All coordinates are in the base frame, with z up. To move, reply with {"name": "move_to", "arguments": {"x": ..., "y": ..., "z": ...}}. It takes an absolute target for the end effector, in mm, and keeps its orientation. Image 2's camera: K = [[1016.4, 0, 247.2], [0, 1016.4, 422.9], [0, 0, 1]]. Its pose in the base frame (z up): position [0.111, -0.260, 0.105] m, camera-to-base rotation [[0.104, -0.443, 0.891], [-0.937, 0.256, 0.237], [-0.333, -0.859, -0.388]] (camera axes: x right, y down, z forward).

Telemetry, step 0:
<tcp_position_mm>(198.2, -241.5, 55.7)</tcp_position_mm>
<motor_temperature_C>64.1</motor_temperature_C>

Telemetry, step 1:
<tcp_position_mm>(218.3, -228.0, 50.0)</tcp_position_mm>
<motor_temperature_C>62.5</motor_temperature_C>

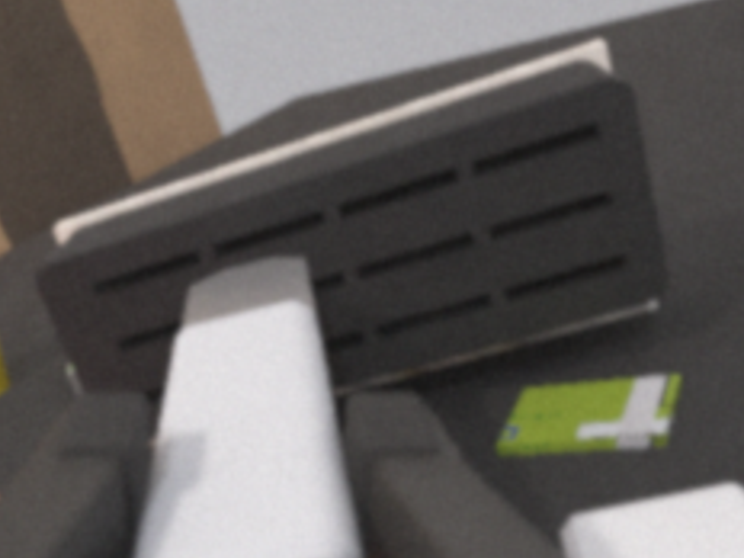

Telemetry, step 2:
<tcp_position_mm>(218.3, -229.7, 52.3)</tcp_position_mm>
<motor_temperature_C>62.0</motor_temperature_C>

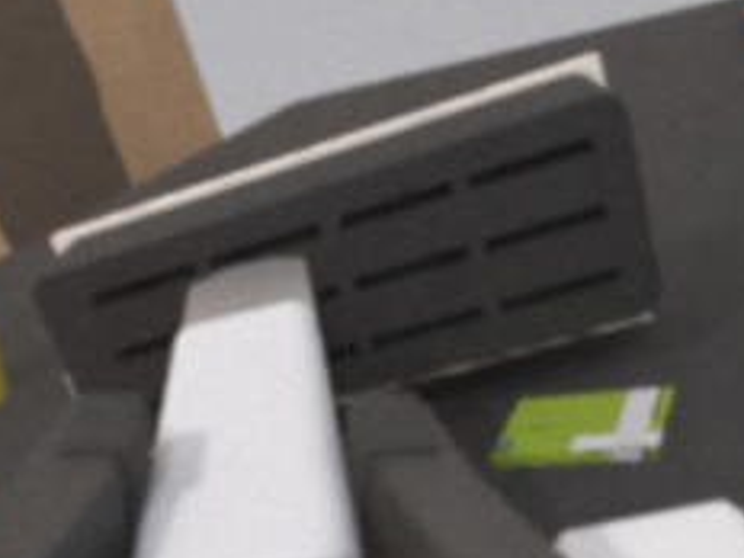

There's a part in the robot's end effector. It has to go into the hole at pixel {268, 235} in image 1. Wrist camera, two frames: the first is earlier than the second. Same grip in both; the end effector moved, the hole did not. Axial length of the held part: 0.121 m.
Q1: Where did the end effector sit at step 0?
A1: (198.2, -241.5, 55.7)
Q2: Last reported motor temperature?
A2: 62.0 C
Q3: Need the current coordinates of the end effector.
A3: (218.3, -229.7, 52.3)
